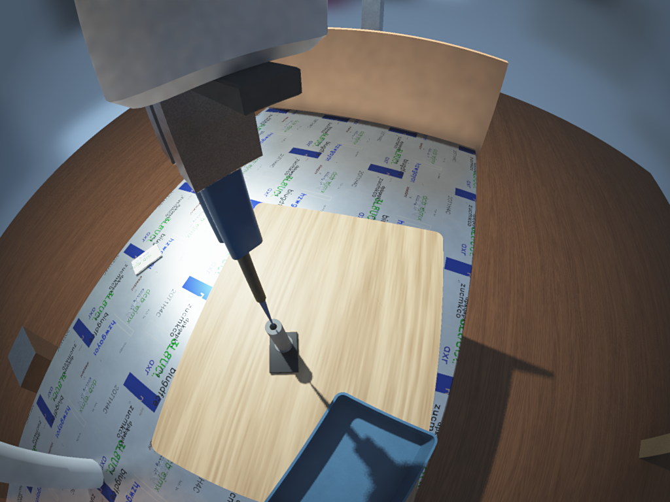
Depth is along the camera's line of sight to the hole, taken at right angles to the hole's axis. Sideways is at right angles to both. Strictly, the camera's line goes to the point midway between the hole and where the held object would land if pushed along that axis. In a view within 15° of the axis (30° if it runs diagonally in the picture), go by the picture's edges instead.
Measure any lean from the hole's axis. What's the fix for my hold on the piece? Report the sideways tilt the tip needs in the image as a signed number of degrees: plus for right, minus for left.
2°
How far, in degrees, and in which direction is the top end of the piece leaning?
2° to the right
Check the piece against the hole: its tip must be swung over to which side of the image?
Right
